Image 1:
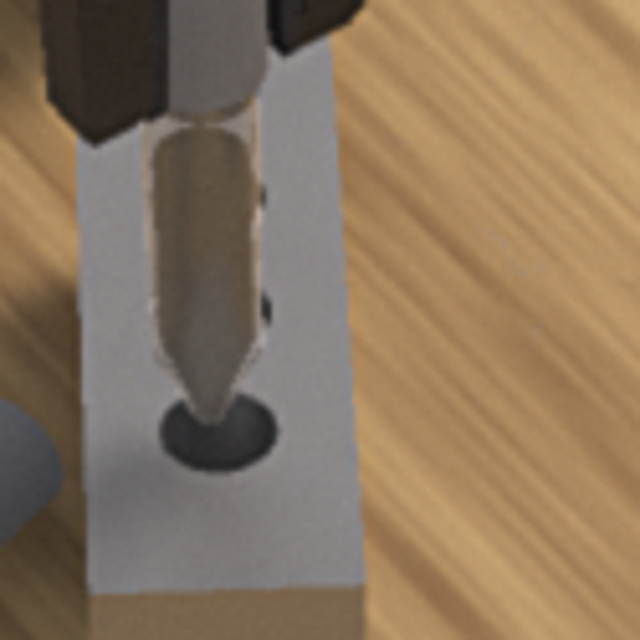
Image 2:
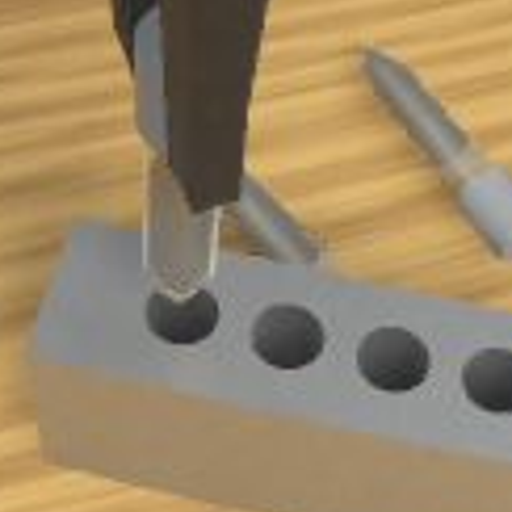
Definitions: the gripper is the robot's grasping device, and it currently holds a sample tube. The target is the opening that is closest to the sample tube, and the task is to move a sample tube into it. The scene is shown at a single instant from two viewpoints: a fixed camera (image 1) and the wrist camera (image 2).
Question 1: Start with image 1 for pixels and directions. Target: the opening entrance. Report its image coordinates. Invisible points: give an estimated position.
(218, 431)
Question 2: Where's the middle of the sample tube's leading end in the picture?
(209, 414)
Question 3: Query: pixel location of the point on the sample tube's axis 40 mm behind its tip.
(198, 78)
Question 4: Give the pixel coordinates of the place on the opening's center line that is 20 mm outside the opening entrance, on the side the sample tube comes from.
(213, 268)
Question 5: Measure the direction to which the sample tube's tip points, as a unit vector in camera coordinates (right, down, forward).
[0.00, 0.62, 0.78]
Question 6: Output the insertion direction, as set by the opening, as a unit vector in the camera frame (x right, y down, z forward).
[0.00, 0.62, 0.78]
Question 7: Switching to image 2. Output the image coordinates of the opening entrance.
(182, 312)
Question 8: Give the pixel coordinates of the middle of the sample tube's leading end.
(178, 296)
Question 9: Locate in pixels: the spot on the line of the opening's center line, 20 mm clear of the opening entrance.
(185, 238)
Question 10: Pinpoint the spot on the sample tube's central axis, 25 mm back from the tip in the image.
(182, 197)
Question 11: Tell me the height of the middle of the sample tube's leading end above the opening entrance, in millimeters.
3.0 mm
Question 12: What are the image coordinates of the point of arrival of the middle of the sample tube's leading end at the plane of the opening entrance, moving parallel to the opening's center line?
(177, 306)
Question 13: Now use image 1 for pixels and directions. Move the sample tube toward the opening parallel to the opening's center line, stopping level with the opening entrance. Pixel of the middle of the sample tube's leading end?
(210, 438)
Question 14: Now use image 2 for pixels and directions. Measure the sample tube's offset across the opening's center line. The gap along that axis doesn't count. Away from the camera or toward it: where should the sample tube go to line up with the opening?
Toward it
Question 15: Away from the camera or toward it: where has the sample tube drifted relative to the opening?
Away from it
